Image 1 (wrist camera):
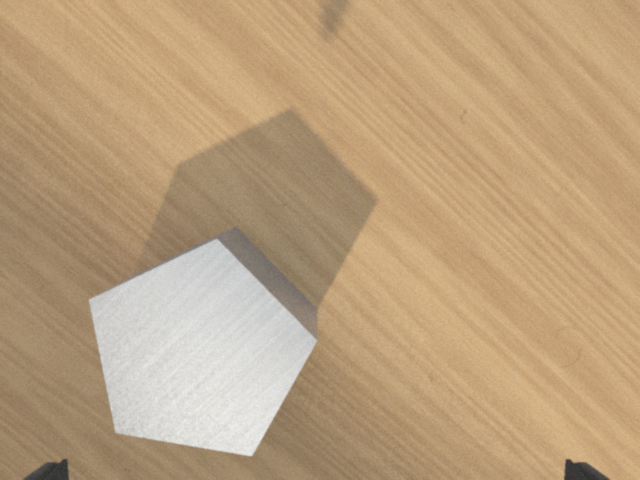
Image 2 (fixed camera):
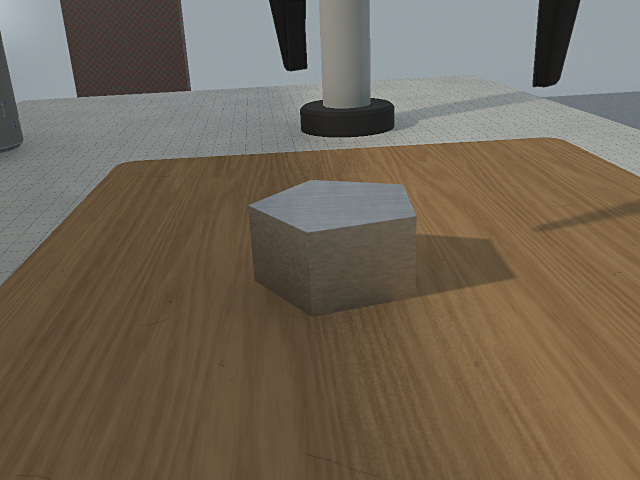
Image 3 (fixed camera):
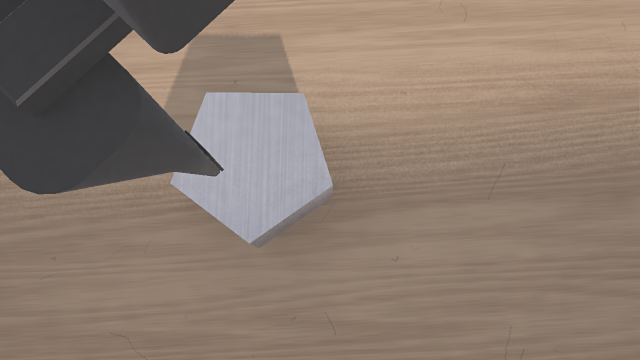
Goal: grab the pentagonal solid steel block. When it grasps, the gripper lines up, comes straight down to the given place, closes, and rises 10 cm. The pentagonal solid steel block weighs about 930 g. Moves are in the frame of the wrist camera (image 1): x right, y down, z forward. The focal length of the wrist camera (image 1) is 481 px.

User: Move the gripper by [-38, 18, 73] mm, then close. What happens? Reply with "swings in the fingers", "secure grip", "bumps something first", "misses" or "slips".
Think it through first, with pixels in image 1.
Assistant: Open fingertips: [69, 427] and [353, 427]
Their height above the table: 19 mm
Way in: clear.
The fingers overlap it by 16 mm from their tips.
They meet a corner or a slope.
That's too steep for friction to hold.
Answer: slips
